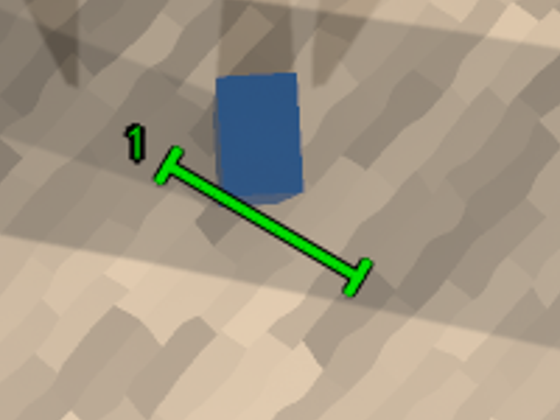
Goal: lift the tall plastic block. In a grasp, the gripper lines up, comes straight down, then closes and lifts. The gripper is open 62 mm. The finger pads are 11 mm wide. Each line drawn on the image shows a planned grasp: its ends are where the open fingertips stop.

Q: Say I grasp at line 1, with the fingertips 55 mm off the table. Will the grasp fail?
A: Yes.
